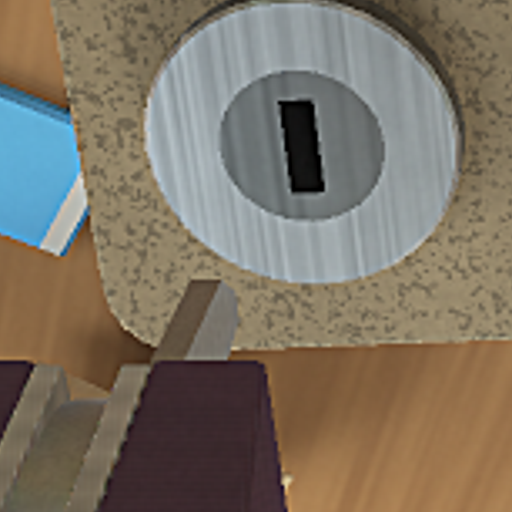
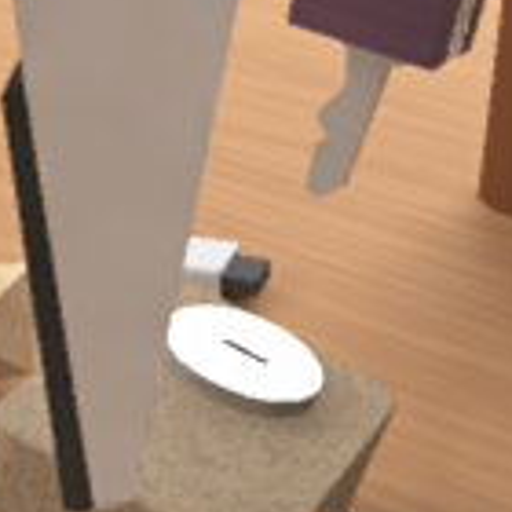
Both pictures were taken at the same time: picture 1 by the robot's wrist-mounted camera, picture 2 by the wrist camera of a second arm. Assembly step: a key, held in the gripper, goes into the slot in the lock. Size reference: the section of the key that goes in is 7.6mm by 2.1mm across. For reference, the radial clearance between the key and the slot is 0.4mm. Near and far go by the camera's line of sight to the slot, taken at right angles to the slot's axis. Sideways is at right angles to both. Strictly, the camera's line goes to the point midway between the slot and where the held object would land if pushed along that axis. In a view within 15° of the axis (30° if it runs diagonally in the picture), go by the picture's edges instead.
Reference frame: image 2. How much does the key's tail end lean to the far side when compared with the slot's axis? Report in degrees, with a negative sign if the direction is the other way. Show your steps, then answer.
Leading end at (314, 192)
20 mm back along its center line: (363, 62)
If it were straight, that would be at (365, 64)
The difference has a component of 0.4 px to the far side
At about 2.09 px/mm, that's 0.4 / 2.09 = 0.2 mm
Its tail end leans asin(0.2 / 20) = 1° that way, so its leading end points to the near side
So: 1
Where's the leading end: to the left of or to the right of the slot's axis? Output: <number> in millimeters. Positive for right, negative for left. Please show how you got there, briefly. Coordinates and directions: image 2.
Leading end at (314, 192), slot at (245, 352)
Gap along the axis ≈ 28.1 mm
Pushed straight in, it lands at (250, 354)
Its miss has a component of 5.7 px right
Scale that way ≈ 6.46 px/mm
Offset = 5.7 / 6.46 = 0.9 mm
So: 0.9
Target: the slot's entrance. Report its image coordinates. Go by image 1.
(302, 146)
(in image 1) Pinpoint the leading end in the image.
(222, 306)
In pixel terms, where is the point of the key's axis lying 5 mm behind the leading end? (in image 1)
(205, 344)
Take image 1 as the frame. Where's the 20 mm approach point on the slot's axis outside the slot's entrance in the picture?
(249, 262)
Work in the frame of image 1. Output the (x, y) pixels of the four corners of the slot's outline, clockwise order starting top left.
(278, 100), (313, 99), (325, 192), (291, 193)
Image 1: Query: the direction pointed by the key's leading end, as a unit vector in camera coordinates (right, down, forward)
[0.00, -0.41, 0.91]
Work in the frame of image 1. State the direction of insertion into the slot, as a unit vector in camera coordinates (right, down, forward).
[0.00, -0.39, 0.92]
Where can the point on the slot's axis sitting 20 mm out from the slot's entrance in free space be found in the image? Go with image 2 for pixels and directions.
(289, 239)
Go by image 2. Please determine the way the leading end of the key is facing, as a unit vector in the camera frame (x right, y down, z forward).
[-0.34, 0.77, 0.55]
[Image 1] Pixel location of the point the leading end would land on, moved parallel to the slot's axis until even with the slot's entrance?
(300, 136)
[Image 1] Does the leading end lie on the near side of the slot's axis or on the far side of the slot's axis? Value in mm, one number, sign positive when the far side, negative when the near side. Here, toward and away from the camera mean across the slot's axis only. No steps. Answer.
-0.8
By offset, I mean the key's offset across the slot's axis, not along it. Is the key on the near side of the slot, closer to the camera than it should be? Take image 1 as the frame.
Yes
